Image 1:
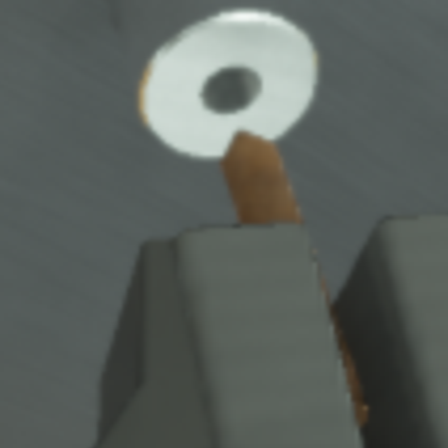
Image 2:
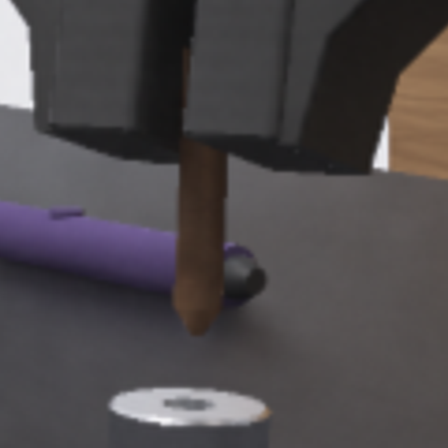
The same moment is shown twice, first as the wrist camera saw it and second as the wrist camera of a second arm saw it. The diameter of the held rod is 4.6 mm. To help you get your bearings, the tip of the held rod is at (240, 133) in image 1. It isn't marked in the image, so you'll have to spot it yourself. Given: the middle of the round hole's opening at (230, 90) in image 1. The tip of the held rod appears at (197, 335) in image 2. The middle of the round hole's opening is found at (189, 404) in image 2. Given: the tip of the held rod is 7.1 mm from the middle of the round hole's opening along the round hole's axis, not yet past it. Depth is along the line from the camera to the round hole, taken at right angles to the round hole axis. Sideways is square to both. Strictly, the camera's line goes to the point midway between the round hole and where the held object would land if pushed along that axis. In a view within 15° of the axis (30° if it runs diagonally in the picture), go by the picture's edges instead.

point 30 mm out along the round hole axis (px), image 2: (196, 96)
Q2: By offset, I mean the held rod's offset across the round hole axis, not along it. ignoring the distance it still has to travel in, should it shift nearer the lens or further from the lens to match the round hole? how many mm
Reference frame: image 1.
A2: further from the lens, 1.9 mm
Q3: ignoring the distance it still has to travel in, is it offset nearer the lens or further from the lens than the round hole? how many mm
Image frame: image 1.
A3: nearer the lens, 1.9 mm
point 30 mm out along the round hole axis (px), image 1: (333, 366)
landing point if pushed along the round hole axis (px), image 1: (218, 76)
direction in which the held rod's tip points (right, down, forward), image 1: [-0.09, -0.78, 0.62]
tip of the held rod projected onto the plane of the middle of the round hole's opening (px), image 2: (195, 408)
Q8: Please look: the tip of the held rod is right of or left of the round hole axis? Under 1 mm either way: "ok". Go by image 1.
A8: ok
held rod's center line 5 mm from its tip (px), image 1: (256, 178)
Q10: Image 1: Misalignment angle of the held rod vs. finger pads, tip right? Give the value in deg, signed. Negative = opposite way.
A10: 0
